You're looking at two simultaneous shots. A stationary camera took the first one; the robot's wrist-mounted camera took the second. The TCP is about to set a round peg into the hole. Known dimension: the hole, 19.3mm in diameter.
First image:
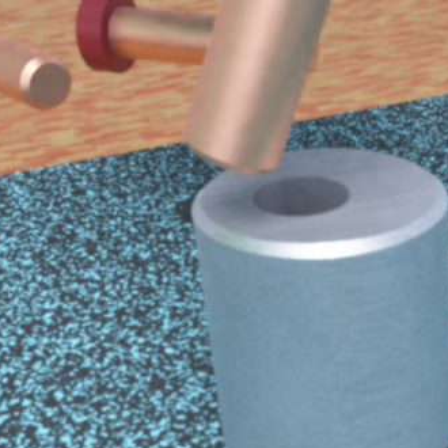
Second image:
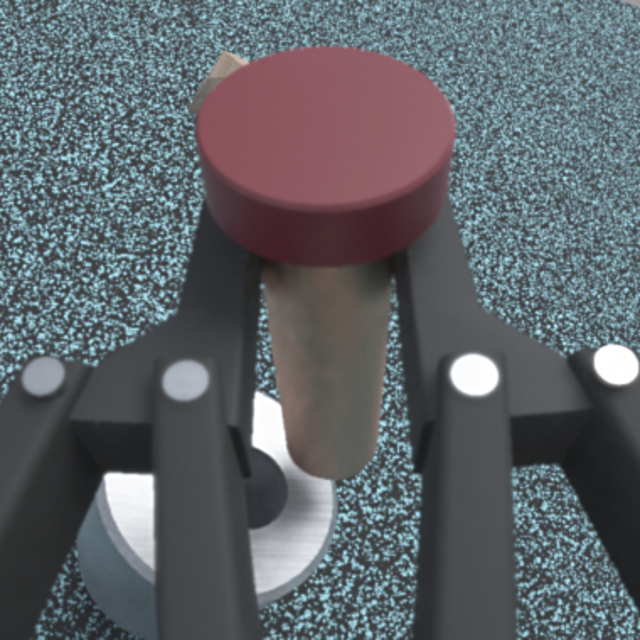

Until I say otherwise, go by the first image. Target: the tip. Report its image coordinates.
[228, 158]
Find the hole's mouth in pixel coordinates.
[301, 196]
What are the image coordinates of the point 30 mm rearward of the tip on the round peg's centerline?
[274, 6]
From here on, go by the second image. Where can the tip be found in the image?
[331, 442]
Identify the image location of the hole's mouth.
[242, 485]
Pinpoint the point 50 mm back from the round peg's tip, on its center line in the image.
[328, 288]
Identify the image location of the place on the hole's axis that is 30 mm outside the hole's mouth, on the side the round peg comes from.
[290, 425]
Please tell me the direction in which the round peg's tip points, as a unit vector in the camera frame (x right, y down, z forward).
[-0.01, 0.72, 0.69]
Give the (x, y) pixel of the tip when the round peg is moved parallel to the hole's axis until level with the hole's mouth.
[309, 466]
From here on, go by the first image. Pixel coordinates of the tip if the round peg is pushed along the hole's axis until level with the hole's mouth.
[236, 220]
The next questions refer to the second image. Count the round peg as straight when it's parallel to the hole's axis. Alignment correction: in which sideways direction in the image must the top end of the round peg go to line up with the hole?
Right
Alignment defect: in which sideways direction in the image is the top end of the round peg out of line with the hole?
Left
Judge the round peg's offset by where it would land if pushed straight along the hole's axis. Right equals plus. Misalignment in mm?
14 mm
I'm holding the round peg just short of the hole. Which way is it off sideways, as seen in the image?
Right.
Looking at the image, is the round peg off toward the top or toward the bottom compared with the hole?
It's off toward the top of the image.
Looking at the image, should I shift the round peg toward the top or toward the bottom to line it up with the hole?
Shift it toward the bottom of the image.
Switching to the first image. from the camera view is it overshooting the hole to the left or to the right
to the left
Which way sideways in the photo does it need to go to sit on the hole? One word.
right
